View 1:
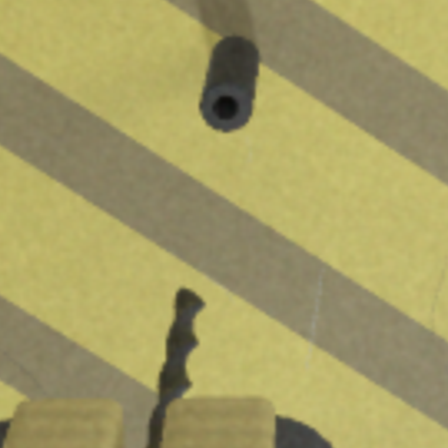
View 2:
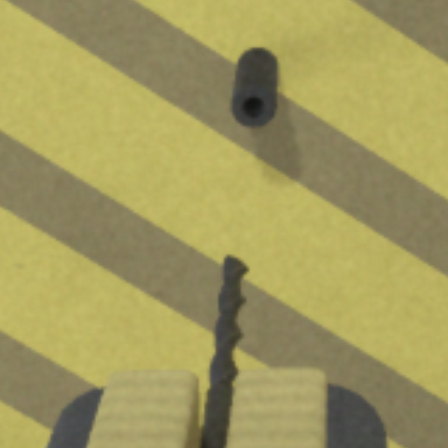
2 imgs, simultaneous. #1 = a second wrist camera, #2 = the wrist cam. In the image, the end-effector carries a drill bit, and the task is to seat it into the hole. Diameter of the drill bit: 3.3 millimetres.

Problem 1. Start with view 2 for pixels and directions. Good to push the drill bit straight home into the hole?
Yes. It's lined up and straight, so push it straight in.
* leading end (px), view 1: [191, 297]
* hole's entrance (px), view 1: [226, 107]
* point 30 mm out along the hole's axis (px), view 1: [209, 195]
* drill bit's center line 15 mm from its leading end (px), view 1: [177, 367]
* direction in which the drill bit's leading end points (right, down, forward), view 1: [0.02, -0.27, 0.96]
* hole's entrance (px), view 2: [253, 107]
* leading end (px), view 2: [236, 263]
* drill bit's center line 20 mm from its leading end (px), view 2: [227, 342]
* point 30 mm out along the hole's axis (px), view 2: [245, 179]
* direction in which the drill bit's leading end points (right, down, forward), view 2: [-0.03, -0.26, 0.96]
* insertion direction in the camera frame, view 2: [-0.03, -0.27, 0.96]
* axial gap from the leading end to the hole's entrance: 57.0 mm
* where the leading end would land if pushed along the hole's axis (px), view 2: [253, 107]
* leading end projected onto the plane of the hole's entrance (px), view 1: [226, 107]
